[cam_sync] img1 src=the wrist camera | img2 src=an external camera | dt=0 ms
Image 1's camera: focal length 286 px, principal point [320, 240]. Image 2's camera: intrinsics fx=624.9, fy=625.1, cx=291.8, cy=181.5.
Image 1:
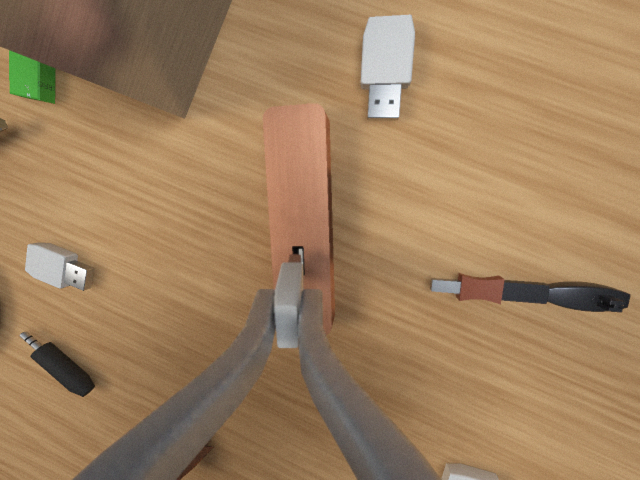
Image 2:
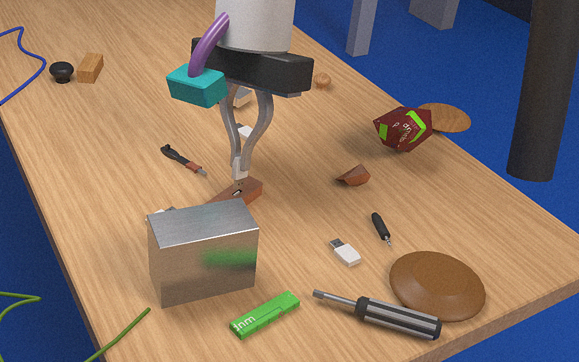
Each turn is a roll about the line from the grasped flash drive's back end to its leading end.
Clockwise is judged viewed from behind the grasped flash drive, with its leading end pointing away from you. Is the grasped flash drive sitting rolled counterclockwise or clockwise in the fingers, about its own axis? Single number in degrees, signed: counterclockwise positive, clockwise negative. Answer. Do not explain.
0
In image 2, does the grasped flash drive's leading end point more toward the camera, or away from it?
away
